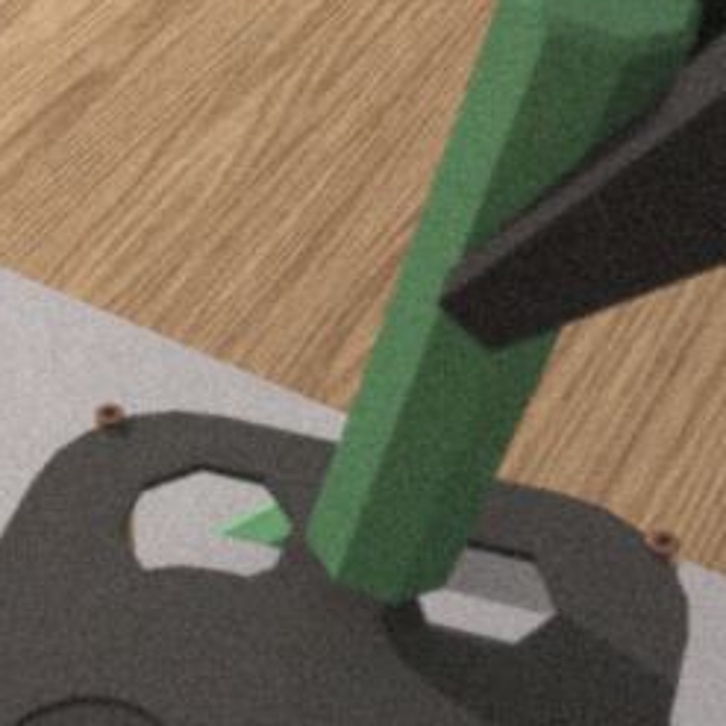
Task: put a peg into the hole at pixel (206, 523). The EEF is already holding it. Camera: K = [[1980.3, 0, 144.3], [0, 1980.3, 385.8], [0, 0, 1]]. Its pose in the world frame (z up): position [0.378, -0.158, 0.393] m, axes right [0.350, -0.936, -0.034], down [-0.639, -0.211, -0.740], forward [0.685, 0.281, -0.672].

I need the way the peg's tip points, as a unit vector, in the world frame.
[0.00, 0.21, -0.98]
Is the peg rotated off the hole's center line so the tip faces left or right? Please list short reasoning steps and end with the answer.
Tip at (380, 545)
50 mm back along its center line: (496, 258)
If it were straight, that would be at (400, 229)
The difference has a component of 95.3 px right
At about 9.34 px/mm, that's 95.3 / 9.34 = 10.2 mm
Its back end leans asin(10.2 / 50) = 12° that way, so its tip points left
=> left
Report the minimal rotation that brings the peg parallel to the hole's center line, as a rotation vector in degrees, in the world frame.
[-12, 0, 0]
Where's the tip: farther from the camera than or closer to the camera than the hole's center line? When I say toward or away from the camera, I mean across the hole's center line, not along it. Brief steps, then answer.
Tip at (380, 545), hole at (206, 523)
Gap along the axis ≈ 3.3 mm
Pushed straight in, it lands at (378, 563)
Its miss has a component of 35.2 px closer to the camera
Scale that way ≈ 5.7 px/mm
Offset = 35.2 / 5.7 = 6.2 mm
=> closer
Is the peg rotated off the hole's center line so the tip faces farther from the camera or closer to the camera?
farther
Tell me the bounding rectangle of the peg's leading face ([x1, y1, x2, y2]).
[315, 494, 444, 598]
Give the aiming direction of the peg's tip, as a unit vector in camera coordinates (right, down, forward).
[-0.17, 0.67, 0.72]
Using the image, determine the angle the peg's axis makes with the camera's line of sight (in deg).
42°
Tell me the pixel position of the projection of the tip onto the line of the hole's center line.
(206, 505)
